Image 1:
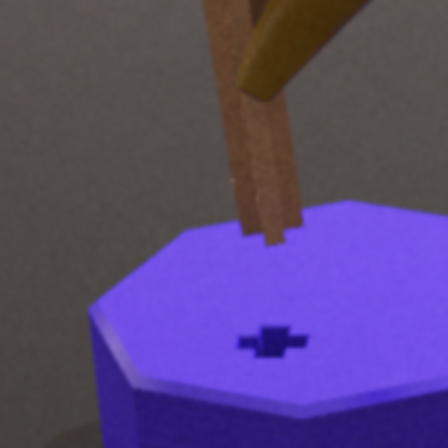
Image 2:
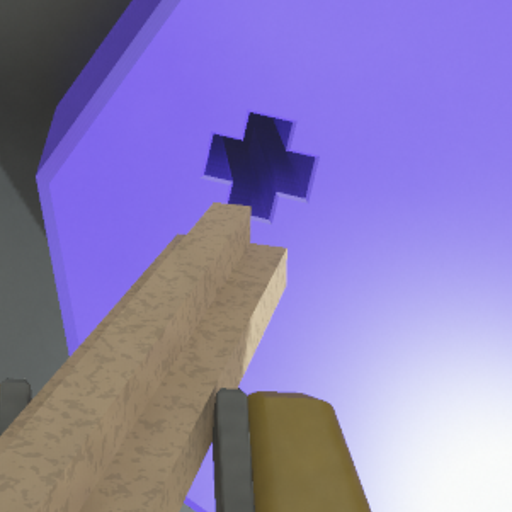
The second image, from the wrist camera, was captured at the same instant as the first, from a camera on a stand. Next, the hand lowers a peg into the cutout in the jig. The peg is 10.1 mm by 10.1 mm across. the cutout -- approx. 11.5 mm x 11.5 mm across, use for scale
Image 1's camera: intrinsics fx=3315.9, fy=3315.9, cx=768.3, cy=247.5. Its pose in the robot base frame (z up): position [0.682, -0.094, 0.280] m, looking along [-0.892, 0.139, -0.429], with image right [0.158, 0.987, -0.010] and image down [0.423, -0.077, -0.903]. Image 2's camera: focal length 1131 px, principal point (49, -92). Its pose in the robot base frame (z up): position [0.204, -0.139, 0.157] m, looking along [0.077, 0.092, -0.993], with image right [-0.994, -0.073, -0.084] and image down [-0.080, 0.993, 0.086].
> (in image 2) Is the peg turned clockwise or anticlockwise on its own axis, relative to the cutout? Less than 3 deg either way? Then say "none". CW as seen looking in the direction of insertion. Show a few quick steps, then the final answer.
Across its tip, its midline runs from (183, 250) to (282, 264)
Matched to the cutout, that would run from (184, 241) to (280, 274)
So it's rolled about 12° anticlockwise
So: Anticlockwise

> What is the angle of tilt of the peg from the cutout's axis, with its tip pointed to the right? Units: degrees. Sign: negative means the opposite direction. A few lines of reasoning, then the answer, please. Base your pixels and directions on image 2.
Tip at (232, 257)
30 mm back along its center line: (143, 390)
If it were straight, that would be at (266, 437)
The difference has a component of 108.9 px to the left
At about 15.04 px/mm, that's 108.9 / 15.04 = 7.2 mm
Its rear end leans asin(7.2 / 30) = 14° that way, so its tip points to the right
So: +14

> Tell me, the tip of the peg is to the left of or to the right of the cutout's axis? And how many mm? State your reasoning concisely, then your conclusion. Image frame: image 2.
Tip at (232, 257), cutout at (259, 167)
Gap along the axis ≈ 22.7 mm
Pushed straight in, it lands at (216, 177)
Its miss has a component of 44.5 px to the left
Scale that way ≈ 9.01 px/mm
Offset = 44.5 / 9.01 = 4.9 mm
So: Left, 4.9 mm

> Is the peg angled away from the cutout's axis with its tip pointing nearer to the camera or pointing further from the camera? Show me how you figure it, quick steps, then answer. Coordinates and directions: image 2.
Tip at (232, 257)
30 mm back along its center line: (143, 390)
If it were straight, that would be at (266, 437)
The difference has a component of 60.8 px nearer to the camera
At about 14.61 px/mm, that's 60.8 / 14.61 = 4.2 mm
Its rear end leans asin(4.2 / 30) = 8° that way, so its tip points further from the camera
So: Further
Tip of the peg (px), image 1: (272, 227)
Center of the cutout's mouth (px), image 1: (271, 341)
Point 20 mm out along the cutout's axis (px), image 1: (262, 231)
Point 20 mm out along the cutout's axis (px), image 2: (281, 233)
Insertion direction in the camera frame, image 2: [0.08, -0.09, 0.99]
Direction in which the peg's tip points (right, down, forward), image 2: [0.35, -0.01, 0.94]
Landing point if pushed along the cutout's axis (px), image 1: (282, 353)

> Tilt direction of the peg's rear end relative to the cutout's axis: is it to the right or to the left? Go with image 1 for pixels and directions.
Left

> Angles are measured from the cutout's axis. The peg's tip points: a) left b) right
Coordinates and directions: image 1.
b
